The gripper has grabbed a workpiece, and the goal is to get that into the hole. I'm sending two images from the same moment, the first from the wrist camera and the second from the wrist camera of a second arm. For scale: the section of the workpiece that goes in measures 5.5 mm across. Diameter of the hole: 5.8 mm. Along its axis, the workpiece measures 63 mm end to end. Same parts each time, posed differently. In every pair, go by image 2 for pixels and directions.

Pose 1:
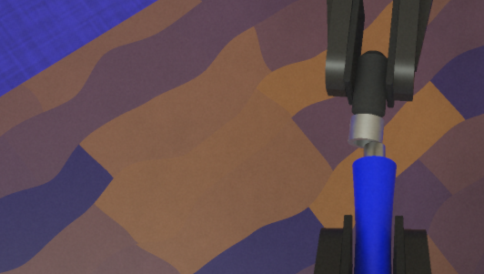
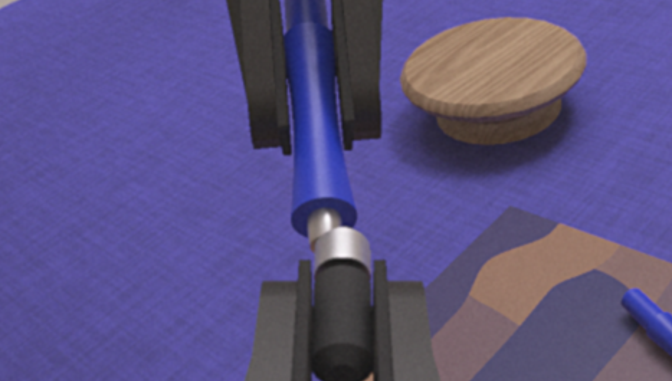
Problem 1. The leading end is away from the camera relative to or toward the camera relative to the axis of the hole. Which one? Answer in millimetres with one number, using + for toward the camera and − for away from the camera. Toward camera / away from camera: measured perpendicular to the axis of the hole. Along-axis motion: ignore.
0.0
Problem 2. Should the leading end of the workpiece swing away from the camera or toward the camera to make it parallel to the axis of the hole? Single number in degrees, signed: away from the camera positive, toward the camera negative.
-11.4
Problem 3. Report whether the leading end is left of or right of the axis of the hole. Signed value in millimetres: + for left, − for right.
2.4
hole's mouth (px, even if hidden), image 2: (342, 249)
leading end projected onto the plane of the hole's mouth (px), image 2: (326, 249)

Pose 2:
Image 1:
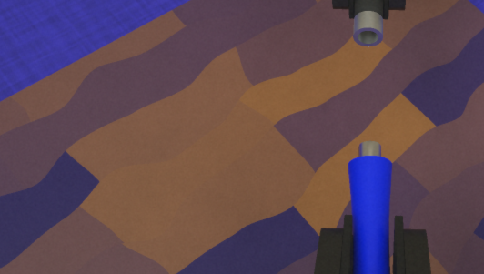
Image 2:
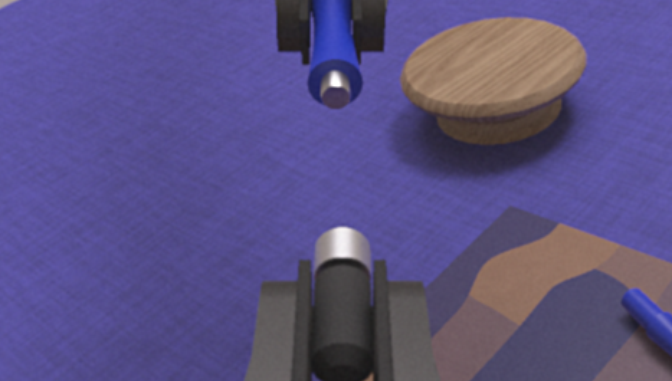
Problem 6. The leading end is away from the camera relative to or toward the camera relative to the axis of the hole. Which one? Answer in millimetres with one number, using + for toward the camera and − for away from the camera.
3.7
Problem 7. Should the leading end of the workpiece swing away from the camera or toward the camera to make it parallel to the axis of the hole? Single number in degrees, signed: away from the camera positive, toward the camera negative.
1.8
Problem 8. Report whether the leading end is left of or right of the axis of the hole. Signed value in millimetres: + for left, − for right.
1.2
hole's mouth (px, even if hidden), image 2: (342, 249)
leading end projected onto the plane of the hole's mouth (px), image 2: (334, 230)

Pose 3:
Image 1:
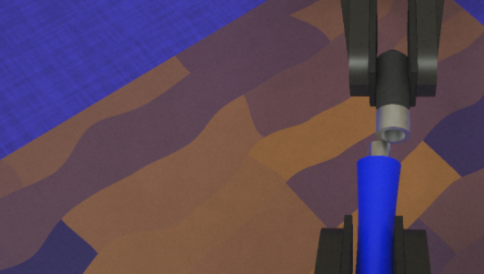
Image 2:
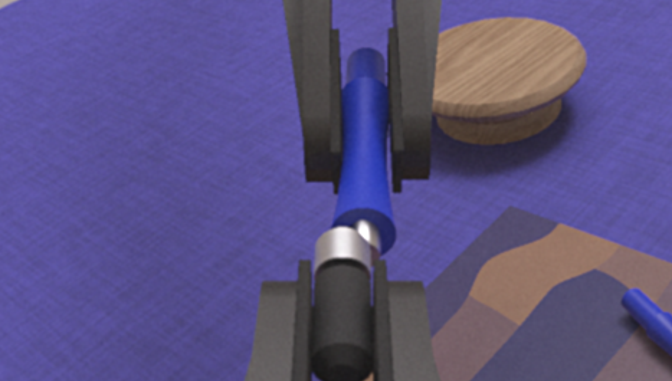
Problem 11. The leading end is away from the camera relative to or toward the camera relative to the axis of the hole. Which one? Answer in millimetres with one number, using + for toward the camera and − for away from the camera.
-2.6
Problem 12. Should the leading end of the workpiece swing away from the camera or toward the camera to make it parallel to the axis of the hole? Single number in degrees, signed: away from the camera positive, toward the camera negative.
2.4
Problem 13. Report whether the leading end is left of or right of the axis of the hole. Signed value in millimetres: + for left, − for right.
-3.2
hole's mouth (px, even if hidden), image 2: (342, 249)
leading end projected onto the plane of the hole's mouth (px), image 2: (363, 261)

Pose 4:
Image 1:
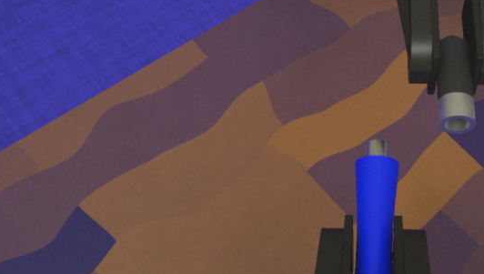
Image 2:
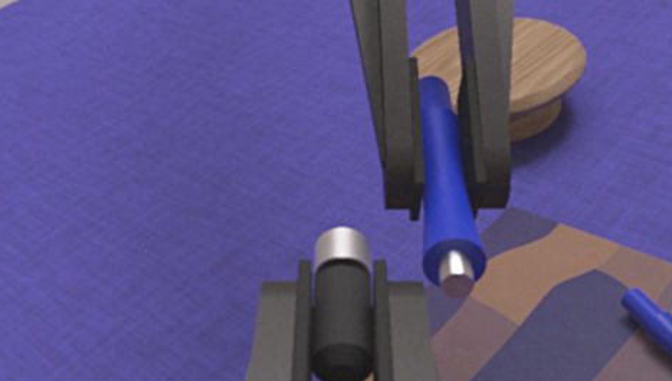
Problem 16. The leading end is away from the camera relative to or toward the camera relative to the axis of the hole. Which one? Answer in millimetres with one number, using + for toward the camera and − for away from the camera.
-10.1
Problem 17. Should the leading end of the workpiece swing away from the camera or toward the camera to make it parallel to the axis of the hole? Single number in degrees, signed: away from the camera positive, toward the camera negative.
3.2
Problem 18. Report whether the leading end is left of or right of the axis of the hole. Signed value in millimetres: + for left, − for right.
-17.5
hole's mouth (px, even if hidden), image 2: (342, 249)
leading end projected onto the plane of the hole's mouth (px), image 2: (458, 290)

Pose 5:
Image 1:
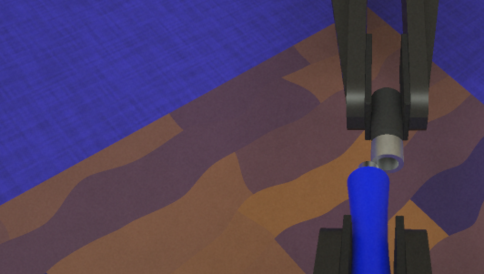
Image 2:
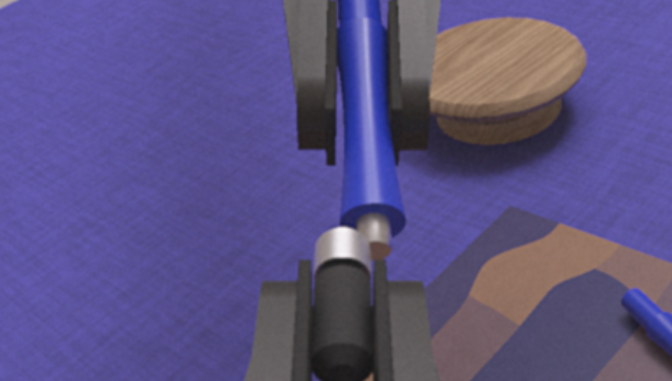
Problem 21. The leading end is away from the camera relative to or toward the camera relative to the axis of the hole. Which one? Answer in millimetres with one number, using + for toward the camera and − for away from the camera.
-1.2
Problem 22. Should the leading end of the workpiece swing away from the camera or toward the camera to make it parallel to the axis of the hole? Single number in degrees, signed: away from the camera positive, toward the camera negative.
-14.6
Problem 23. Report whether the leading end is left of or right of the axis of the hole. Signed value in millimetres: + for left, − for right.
-4.9
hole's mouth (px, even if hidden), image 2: (342, 249)
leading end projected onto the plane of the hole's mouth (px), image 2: (374, 254)
